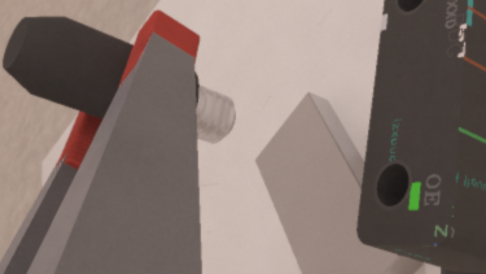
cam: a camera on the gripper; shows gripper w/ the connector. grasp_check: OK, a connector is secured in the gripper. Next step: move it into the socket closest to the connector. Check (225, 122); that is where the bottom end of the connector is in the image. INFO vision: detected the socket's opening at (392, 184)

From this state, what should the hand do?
It's lined up and straight, so guide it straight in.
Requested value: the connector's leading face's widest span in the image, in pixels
35
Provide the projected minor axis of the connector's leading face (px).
18
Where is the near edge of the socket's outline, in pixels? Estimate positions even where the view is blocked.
(407, 190)
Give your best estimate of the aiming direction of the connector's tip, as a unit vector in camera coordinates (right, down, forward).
[0.76, 0.36, 0.55]
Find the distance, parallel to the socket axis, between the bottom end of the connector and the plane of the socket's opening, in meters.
0.0603 m
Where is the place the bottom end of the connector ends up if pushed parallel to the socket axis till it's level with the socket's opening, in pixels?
(392, 184)
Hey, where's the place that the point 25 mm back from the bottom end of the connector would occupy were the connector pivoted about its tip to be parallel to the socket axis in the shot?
(136, 88)
